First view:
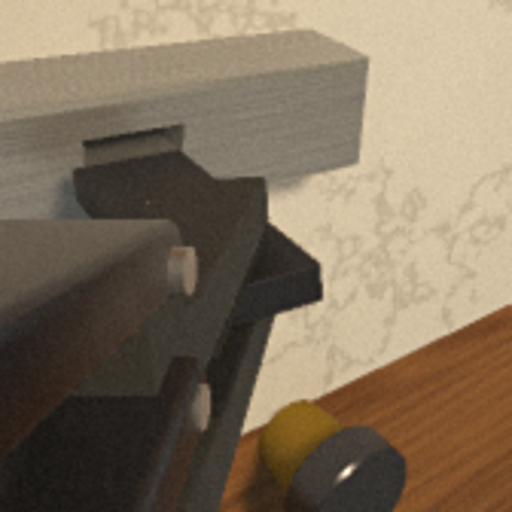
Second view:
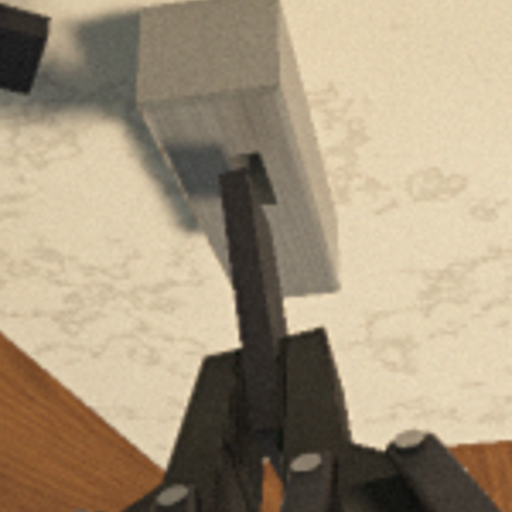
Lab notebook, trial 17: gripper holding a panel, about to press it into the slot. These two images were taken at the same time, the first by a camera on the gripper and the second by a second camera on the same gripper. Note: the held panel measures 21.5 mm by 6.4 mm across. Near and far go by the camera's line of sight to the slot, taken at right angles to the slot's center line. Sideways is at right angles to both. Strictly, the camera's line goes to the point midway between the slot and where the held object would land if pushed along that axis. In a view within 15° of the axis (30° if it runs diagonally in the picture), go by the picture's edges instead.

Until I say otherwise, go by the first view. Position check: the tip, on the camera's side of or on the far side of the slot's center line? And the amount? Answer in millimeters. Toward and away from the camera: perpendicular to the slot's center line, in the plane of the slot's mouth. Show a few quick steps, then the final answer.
The first view: tip at (128, 173), slot at (135, 147)
The second view: tip at (245, 201), slot at (254, 180)
Let g be the gap along the axis, d the offset away from the first view's camera, and s the offset downward in the first view
s ≈ 5.0 mm
In the first view it looks 2.5 mm out along the axis: 0.57 g + 0.82 d - 0.02 s = 2.5
In the second view it looks 4.6 mm out along the axis: 0.83 g + 0.44 d - 0.33 s = 4.6
Solving: g = 9.3 mm, d = -3.3 mm
Final answer: 3.3 mm to the camera's side
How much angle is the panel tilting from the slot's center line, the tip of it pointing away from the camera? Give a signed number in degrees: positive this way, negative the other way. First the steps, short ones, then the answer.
Tip at (128, 173)
50 mm back along its center line: (218, 263)
If it were straight, that would be at (262, 290)
The difference has a component of 46.0 px towards the camera
At about 4.33 px/mm, that's 46.0 / 4.33 = 10.6 mm
Its back end leans asin(10.6 / 50) = 12° that way, so its tip points away from the camera
Final answer: +12
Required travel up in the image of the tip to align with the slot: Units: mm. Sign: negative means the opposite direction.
+5.0
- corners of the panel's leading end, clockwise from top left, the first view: (71, 169), (179, 149), (182, 177), (75, 199)
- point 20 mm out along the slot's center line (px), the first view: (180, 184)
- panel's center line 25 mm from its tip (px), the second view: (258, 287)
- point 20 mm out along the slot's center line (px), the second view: (255, 254)
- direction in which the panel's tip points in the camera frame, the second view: [-0.15, -0.80, 0.59]
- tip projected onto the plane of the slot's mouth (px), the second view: (245, 167)
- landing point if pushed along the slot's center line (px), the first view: (109, 156)
